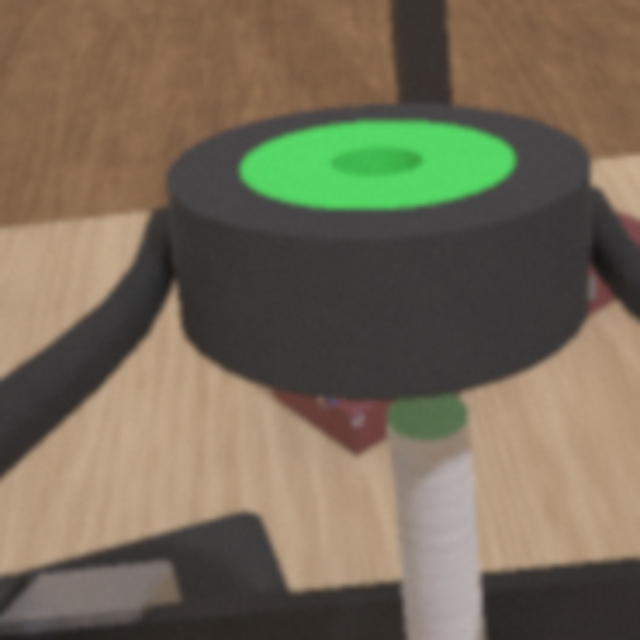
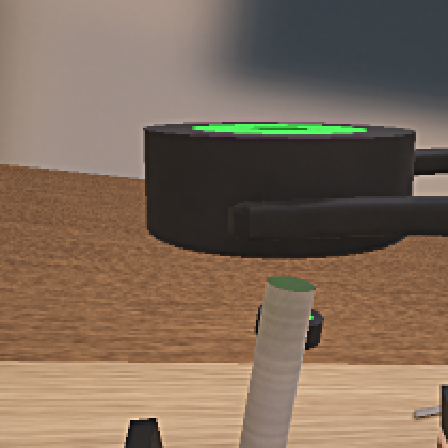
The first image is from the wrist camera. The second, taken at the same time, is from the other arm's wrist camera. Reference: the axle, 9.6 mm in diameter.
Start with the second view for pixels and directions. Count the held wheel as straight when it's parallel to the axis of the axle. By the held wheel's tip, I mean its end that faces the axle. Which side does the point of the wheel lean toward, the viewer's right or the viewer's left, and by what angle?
The viewer's right, 9°
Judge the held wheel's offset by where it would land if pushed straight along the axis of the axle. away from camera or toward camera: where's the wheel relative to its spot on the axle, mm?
toward camera, 5.7 mm
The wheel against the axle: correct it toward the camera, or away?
away
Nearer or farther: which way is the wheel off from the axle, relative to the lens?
Nearer
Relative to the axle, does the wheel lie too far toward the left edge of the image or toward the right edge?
It lies too far toward the left edge.
